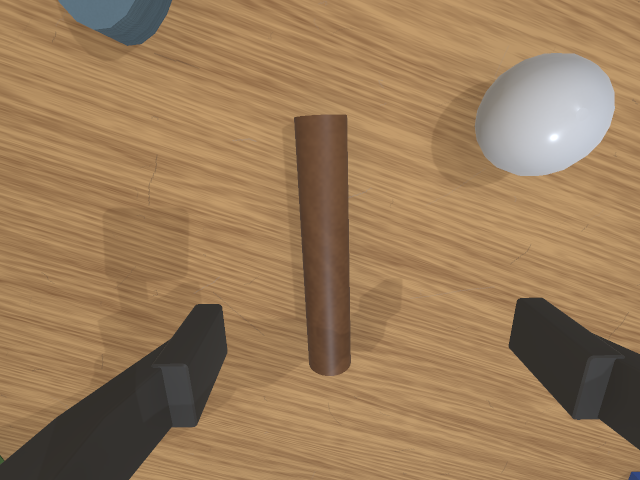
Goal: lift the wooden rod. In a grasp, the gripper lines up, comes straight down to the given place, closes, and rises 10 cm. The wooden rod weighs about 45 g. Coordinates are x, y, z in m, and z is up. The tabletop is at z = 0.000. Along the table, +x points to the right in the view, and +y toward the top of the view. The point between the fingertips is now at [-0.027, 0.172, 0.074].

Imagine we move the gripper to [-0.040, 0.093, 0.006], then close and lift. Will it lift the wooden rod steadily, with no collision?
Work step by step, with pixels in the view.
Open fingertips: [244, 375] and [411, 372]
Their height above the table: 0.006 m
Way in: clear.
Between the pads: nothing. They close 0.005 m to the side of it.
Answer: No

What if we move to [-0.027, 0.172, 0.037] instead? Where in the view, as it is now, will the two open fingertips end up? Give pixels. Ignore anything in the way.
[246, 286] and [468, 282]

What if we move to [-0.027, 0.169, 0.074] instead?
[226, 335] and [510, 329]

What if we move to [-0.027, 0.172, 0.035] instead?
[247, 284] and [466, 280]

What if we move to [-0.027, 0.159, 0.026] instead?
[252, 299] and [456, 295]

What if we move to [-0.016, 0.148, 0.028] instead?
[272, 319] and [475, 315]

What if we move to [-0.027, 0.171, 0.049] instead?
[240, 299] and [480, 294]
